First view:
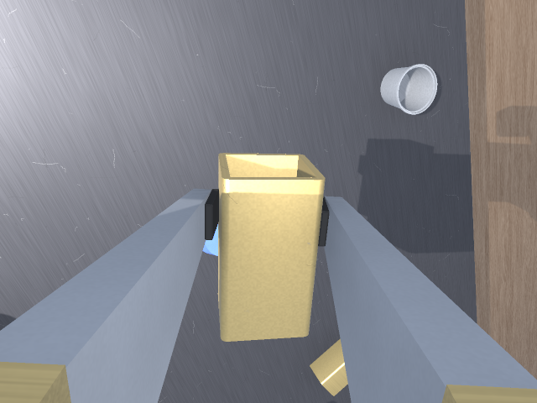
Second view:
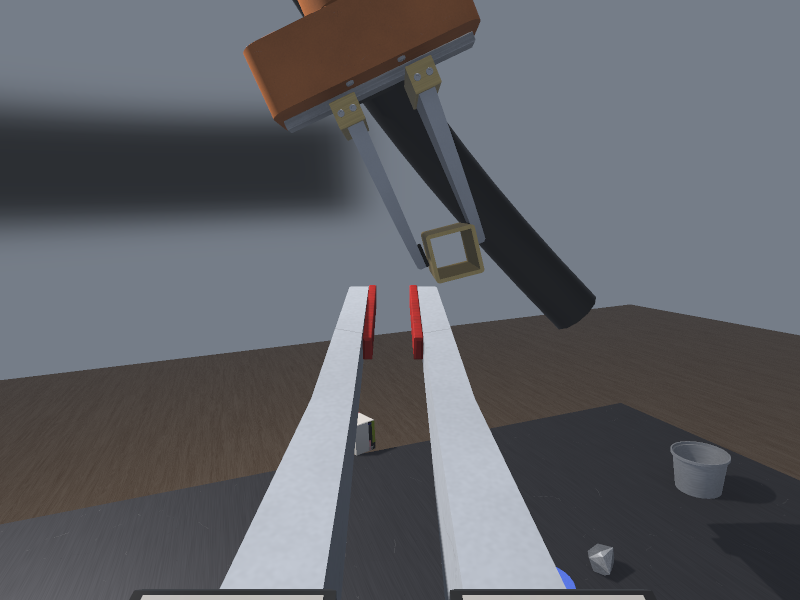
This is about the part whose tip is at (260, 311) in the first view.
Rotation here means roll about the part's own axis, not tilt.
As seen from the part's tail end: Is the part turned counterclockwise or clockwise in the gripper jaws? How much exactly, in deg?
counterclockwise, 10°
